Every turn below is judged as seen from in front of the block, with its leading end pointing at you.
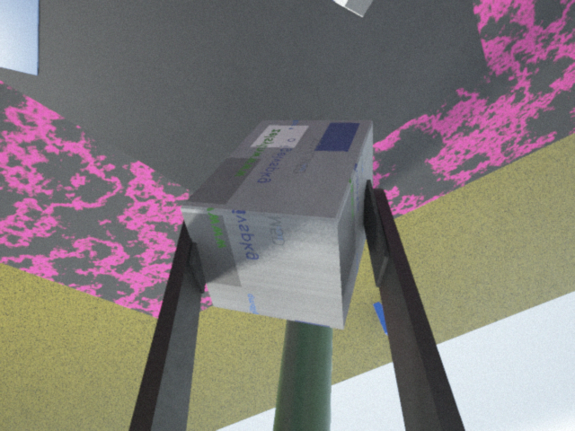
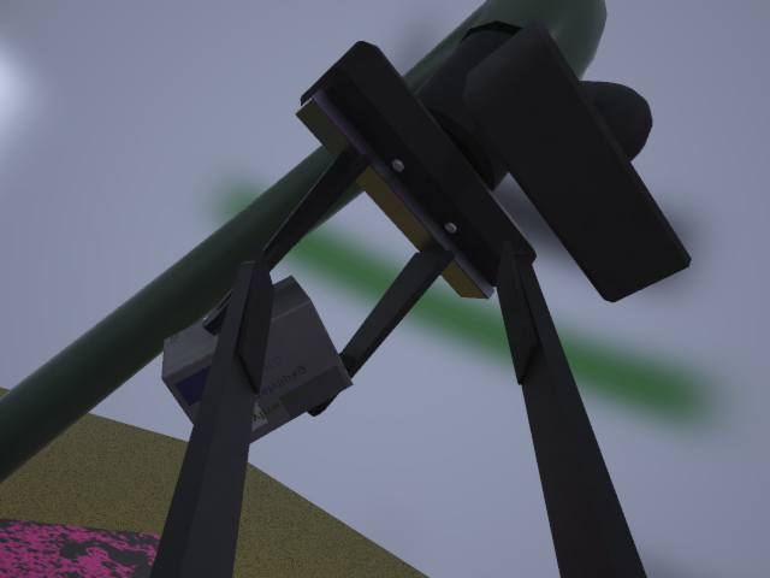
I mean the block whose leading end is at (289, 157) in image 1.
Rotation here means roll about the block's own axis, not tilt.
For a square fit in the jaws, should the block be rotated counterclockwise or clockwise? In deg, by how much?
19 degrees counterclockwise
